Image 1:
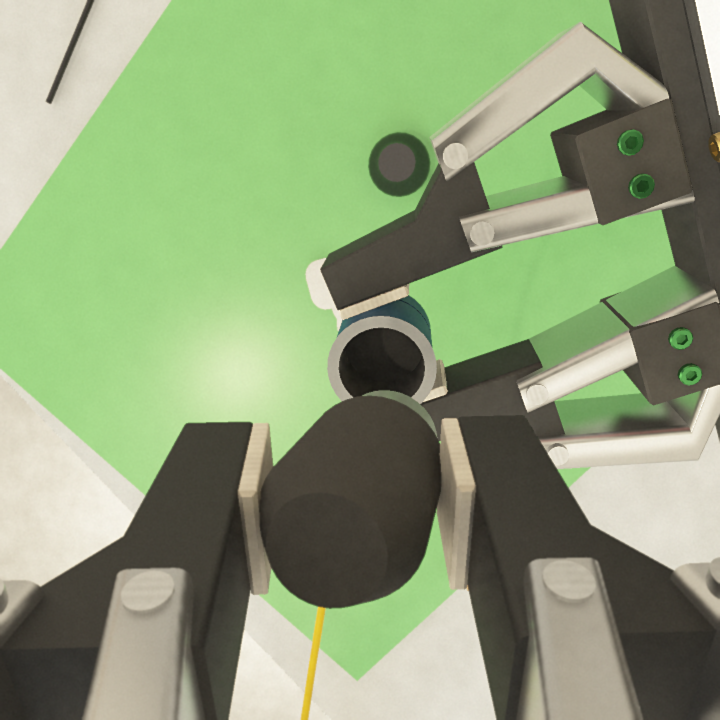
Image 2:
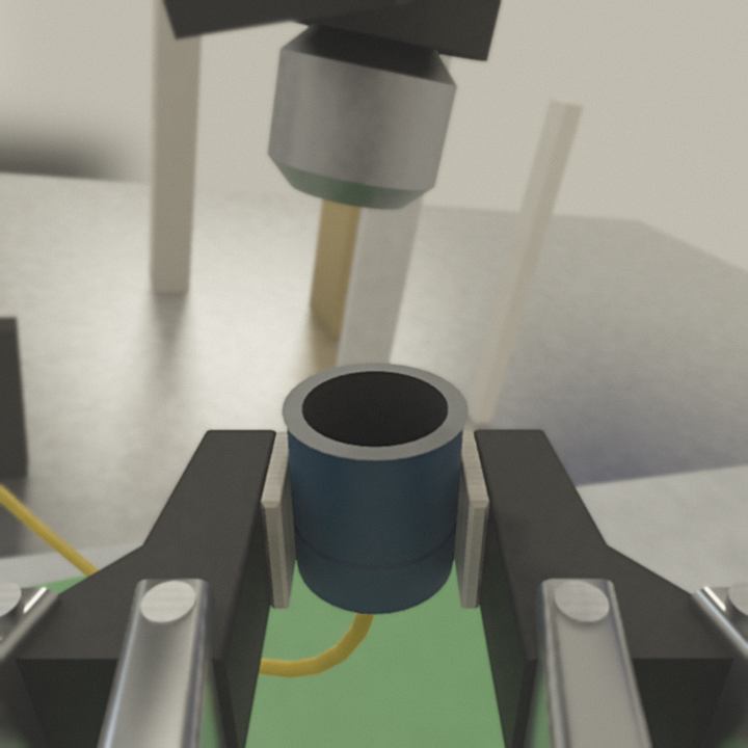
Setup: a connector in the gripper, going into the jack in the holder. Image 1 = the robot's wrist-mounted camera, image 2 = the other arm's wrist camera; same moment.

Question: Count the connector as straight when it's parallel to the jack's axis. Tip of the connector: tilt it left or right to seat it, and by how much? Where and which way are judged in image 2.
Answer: Right by 11°

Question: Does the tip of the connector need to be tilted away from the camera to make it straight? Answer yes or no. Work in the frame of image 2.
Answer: yes

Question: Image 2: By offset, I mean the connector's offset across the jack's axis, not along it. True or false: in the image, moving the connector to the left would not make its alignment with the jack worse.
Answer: False

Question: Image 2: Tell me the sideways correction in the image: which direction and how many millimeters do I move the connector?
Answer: Right, 3 mm

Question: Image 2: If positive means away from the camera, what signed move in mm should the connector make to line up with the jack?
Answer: +1 mm
